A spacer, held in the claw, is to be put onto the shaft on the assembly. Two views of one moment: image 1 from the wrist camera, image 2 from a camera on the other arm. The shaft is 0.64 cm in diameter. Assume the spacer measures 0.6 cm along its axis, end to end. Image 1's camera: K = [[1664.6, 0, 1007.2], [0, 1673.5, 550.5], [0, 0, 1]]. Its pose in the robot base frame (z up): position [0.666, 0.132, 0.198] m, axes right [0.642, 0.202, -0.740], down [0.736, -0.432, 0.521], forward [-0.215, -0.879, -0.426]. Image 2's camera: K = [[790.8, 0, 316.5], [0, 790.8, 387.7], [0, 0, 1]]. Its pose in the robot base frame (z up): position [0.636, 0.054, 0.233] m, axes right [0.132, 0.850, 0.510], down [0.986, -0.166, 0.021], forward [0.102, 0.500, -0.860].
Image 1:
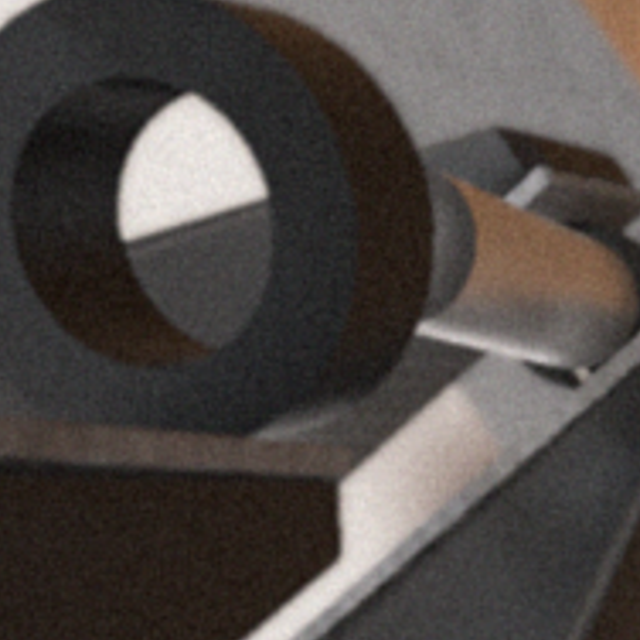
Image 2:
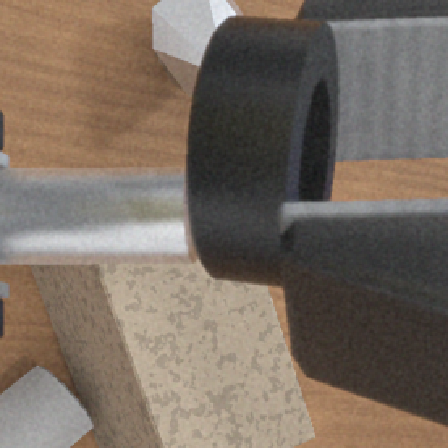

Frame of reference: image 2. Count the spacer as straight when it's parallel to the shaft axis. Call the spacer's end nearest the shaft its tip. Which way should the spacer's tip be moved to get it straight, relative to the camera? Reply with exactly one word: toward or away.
toward

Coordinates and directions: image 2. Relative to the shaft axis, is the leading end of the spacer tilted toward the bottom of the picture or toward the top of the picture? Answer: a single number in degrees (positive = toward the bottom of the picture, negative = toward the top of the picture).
-6.4

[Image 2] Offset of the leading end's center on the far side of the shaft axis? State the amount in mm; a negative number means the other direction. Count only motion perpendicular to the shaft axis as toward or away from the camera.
-2.8

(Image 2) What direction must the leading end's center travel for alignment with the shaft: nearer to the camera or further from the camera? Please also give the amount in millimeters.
further, 2.8 mm
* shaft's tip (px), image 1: (399, 243)
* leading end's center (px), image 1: (239, 223)
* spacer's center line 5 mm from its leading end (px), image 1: (154, 225)
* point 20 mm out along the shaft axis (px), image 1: (26, 116)
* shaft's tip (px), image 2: (192, 215)
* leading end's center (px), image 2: (226, 153)
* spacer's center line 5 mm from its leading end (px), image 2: (303, 161)
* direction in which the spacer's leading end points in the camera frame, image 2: [-0.98, -0.15, 0.14]
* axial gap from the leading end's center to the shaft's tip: 2.9 mm
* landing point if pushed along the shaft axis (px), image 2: (181, 153)
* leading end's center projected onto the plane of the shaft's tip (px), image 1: (283, 237)
